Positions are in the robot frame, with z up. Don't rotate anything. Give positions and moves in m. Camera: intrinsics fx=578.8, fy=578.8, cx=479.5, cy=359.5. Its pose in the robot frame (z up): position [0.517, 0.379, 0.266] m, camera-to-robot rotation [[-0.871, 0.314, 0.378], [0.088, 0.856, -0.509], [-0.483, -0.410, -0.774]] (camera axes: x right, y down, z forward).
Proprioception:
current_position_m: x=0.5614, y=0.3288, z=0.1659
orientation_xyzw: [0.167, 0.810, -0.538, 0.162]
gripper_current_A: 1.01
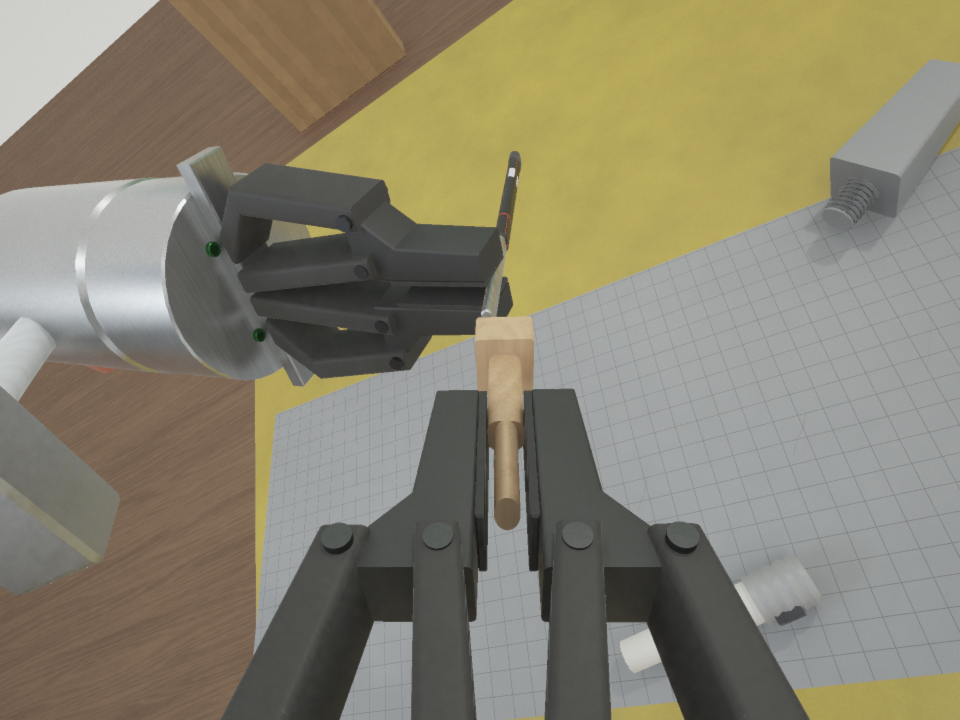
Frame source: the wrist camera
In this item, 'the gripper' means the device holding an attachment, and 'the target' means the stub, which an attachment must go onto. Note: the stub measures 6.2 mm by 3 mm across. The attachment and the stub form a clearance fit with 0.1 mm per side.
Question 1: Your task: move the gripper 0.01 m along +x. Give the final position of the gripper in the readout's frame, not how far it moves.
x=0.5714, y=0.3288, z=0.1659
